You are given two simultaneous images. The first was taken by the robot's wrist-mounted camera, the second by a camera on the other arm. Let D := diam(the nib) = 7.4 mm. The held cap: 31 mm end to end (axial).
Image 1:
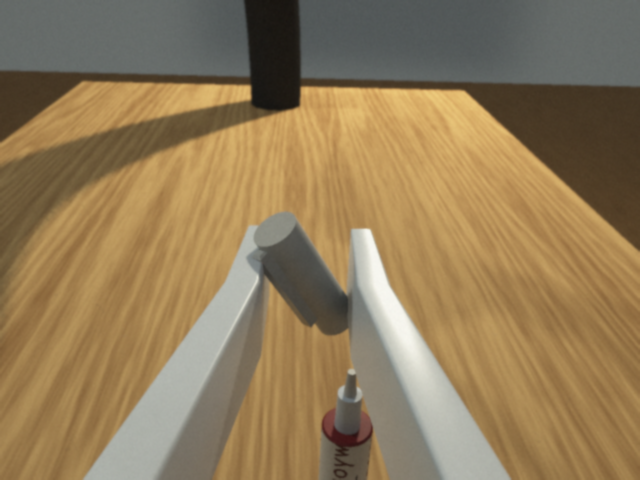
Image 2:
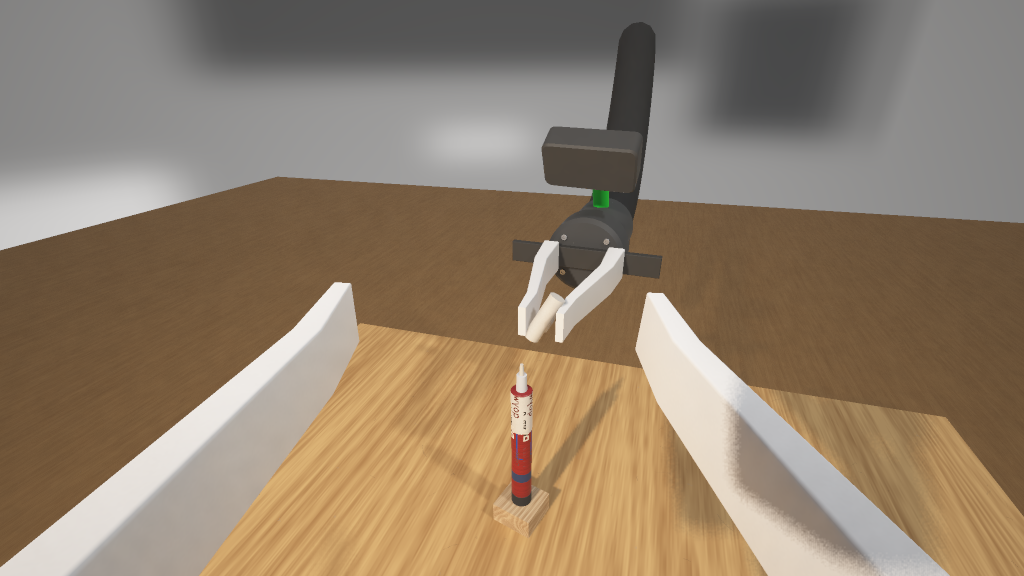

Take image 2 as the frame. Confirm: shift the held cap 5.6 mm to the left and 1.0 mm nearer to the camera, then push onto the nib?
No. Tilt the held cap's back end 30 degrees to the left, pivoting on its bottom. Then make that move, and guide it straight on.
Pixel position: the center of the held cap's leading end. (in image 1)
(337, 319)
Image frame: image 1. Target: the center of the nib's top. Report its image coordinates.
(352, 371)
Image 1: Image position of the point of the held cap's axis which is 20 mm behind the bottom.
(299, 264)
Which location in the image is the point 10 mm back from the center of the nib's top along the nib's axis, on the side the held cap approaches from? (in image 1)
(354, 342)
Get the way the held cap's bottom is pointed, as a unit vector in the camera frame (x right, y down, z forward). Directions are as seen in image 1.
[0.43, 0.68, 0.60]
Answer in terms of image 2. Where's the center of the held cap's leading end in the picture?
(530, 337)
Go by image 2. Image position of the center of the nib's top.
(521, 364)
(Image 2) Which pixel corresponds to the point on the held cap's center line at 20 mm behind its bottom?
(547, 312)
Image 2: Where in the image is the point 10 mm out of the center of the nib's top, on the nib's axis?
(521, 351)
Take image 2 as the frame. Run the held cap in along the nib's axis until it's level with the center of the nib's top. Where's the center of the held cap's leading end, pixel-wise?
(530, 363)
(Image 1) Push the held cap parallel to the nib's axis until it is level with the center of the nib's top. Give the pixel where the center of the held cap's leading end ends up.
(333, 378)
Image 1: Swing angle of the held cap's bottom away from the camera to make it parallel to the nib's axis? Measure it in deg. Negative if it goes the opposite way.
-15
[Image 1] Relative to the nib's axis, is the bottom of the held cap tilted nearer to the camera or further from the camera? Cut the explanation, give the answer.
further
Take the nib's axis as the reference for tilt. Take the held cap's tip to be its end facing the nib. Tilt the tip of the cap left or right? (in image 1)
Left
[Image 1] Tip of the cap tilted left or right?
Right
